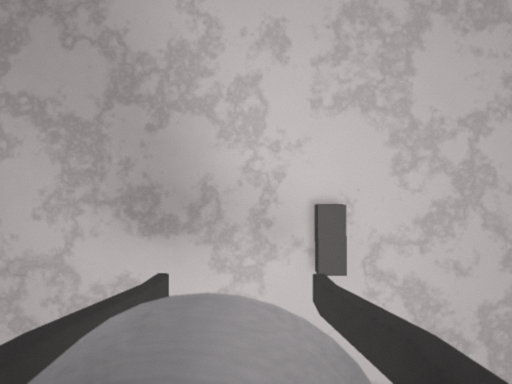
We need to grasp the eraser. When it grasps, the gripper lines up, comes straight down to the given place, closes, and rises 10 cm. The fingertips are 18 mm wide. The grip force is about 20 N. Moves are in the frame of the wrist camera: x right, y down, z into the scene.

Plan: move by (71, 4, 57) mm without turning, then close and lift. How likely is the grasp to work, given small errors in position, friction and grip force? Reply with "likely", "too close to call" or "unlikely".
too close to call

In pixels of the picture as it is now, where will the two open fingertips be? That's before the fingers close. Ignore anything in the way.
(276, 267) and (380, 267)
